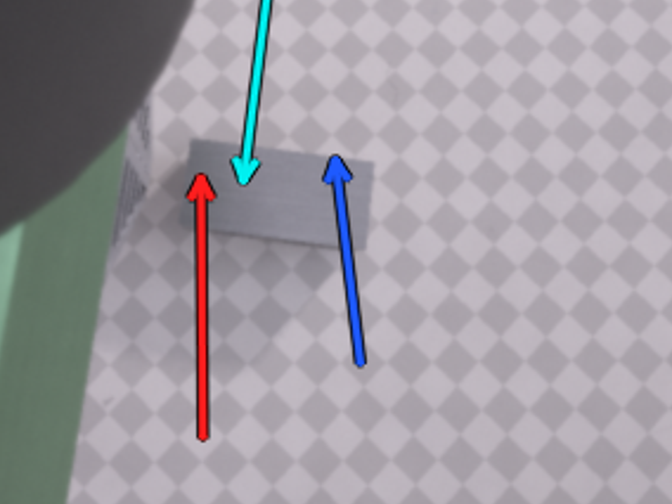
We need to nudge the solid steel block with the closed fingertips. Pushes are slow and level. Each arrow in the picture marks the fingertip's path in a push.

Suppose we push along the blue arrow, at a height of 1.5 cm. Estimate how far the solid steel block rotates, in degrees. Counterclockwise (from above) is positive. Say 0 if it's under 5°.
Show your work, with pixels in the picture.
The push goes from (360, 362) to (335, 160).
In the picture, it goes mostly up.
The center of mass is at (274, 197).
The push's line passes right of the center of mass.
Pushing up, right of the center of mass, turns it counterclockwise.
Answer: 54
